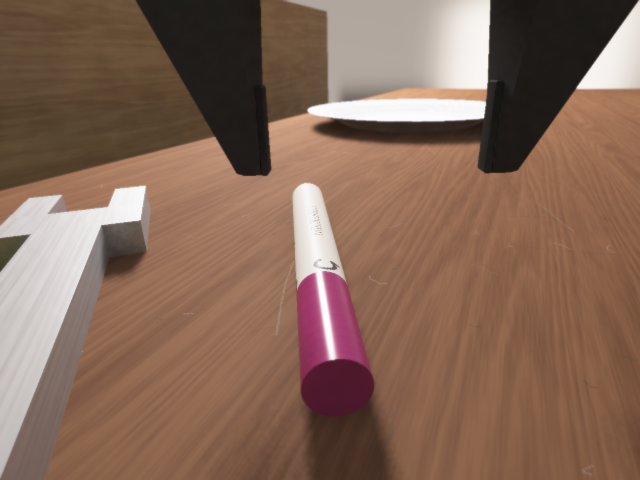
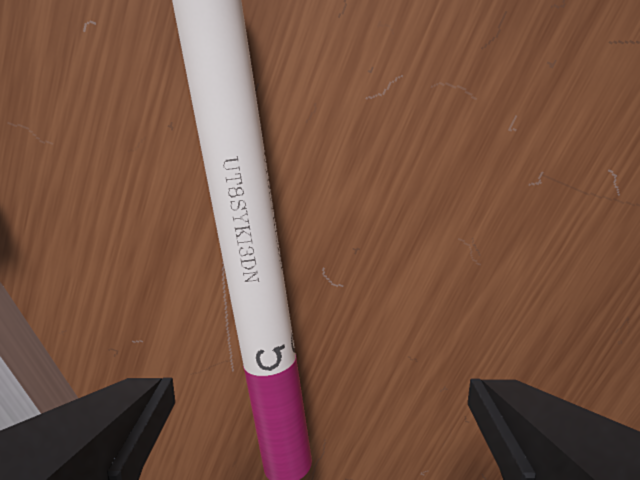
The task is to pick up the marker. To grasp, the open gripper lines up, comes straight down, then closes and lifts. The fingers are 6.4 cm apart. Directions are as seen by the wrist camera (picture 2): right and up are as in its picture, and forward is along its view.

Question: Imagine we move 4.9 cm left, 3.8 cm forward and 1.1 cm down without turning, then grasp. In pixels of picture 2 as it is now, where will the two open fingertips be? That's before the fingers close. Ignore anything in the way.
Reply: (60, 381) and (266, 382)

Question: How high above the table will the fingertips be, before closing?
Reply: 0.9 cm

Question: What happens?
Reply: A finger hits the marker on the way in.
